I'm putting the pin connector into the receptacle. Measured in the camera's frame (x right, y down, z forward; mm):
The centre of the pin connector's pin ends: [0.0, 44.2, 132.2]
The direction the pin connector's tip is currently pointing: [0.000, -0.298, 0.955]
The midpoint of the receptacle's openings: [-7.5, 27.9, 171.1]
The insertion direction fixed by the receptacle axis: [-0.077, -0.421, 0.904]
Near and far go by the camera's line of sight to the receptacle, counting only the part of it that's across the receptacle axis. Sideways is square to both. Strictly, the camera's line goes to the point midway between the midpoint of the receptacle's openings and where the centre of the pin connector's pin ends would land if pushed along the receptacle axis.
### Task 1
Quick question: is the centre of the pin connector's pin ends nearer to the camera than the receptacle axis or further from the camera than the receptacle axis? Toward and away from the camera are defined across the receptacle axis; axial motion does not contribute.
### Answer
nearer

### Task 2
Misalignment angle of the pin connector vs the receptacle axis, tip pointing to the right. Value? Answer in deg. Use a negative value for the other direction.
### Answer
4

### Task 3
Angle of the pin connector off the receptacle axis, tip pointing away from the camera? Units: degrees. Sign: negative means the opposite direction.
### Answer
8

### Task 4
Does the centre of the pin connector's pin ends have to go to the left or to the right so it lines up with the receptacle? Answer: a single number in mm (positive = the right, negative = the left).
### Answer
-4
